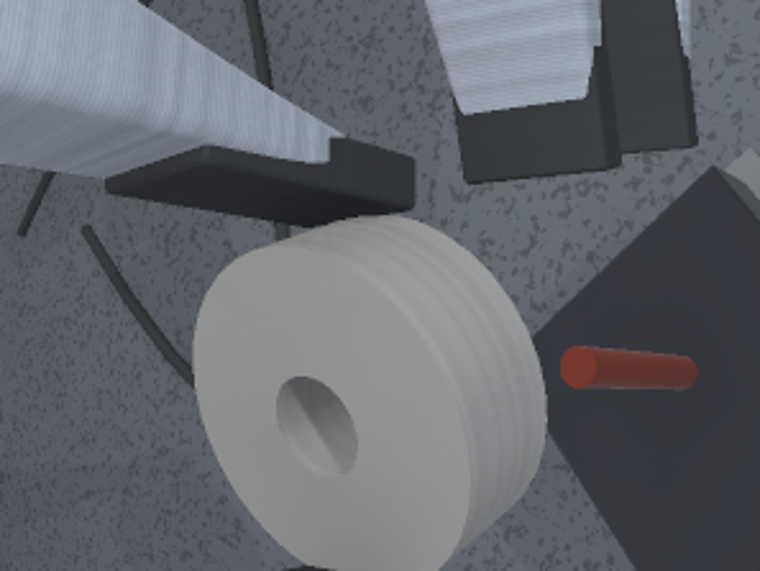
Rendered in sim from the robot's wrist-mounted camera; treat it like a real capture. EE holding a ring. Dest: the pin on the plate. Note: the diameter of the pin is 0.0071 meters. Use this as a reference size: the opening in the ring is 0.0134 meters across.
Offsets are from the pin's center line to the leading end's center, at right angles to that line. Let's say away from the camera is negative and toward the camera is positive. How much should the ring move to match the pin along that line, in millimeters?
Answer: +3.5 mm
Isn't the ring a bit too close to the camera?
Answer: No
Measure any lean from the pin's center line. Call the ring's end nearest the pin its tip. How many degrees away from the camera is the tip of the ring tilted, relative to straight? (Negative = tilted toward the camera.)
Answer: 1.8°
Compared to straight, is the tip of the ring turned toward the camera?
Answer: No
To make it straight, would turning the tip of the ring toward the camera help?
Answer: Yes
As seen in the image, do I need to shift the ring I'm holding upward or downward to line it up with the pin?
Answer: upward
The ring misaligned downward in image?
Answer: Yes
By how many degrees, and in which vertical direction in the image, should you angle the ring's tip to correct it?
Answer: 21.3° down
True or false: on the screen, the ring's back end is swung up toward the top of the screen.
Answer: False
